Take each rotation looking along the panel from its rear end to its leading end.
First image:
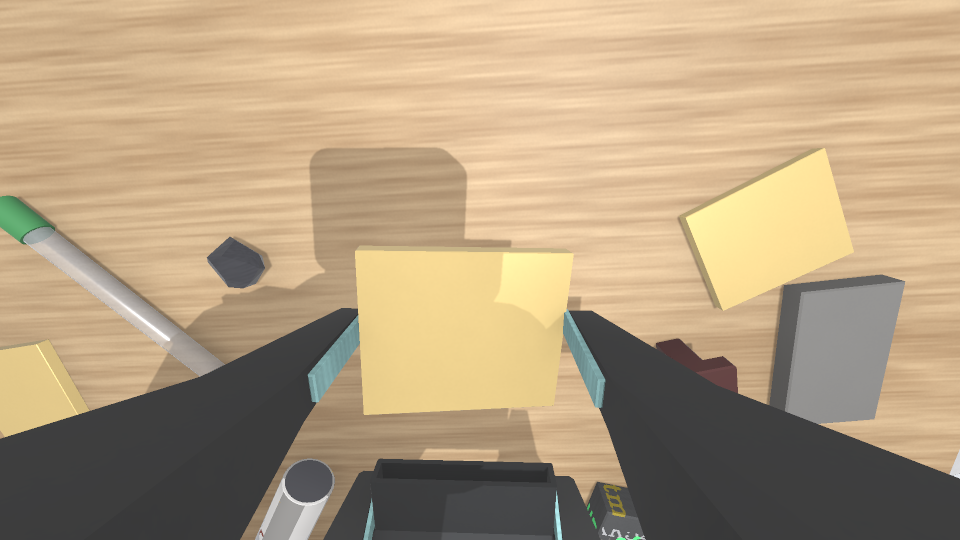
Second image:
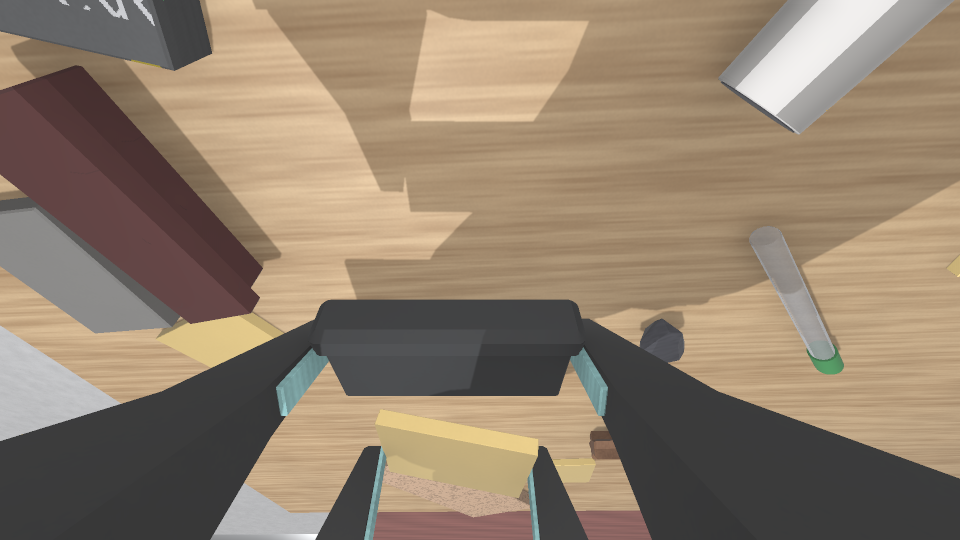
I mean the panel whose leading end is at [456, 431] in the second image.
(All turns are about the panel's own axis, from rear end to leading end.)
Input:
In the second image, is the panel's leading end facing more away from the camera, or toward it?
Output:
Toward

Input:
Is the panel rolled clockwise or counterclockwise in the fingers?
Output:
Counterclockwise
